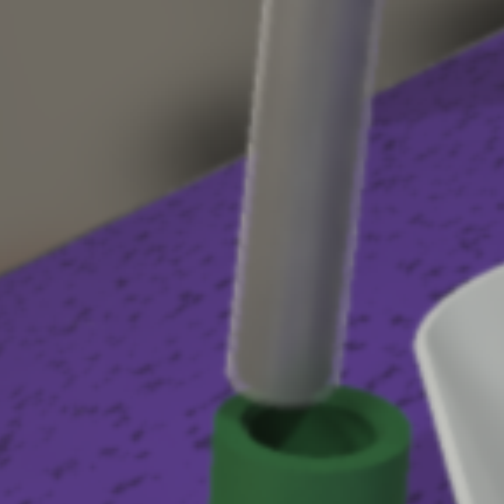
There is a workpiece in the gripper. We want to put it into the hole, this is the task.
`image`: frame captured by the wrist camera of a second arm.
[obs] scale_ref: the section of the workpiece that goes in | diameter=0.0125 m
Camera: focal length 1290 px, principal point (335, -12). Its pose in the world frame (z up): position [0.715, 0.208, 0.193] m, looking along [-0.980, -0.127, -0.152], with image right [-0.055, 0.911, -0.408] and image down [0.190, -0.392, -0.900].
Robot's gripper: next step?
Swing the workpiece's back end 3° to the left, pivoting on its tip. Move the workpiece 4 mm to the right and 3 mm toward the viewer. Then guide it straight in.

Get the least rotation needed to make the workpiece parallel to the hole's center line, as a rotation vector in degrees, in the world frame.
[3, -1, 1]

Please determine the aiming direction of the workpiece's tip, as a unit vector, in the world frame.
[0.05, -0.50, -0.86]
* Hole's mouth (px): (312, 422)
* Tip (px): (282, 383)
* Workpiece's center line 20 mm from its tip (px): (300, 210)
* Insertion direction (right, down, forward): [-0.06, 0.99, 0.12]
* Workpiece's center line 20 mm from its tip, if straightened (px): (292, 207)
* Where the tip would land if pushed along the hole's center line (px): (280, 409)
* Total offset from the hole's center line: 4 mm
